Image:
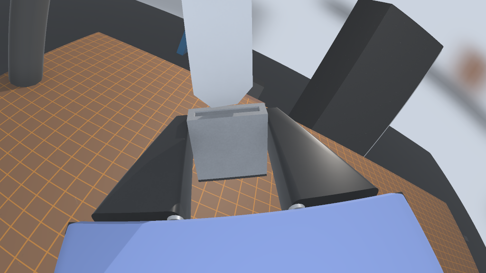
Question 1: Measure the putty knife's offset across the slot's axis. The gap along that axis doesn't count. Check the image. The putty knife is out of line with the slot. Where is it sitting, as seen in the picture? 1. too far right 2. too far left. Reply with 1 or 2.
2
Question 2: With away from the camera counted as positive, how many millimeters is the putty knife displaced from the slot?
2.9 mm
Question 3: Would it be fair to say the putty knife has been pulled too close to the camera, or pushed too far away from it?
pushed
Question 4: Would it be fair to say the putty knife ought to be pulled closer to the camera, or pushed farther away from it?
pulled
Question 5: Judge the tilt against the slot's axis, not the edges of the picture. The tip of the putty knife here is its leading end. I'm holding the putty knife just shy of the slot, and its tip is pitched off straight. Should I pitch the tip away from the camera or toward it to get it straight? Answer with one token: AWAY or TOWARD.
TOWARD
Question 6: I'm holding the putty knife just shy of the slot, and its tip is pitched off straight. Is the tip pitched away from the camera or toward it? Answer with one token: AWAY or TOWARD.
AWAY
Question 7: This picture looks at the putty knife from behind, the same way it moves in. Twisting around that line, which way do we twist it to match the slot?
Clockwise.
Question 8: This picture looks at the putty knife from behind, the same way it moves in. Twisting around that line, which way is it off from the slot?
Counterclockwise.
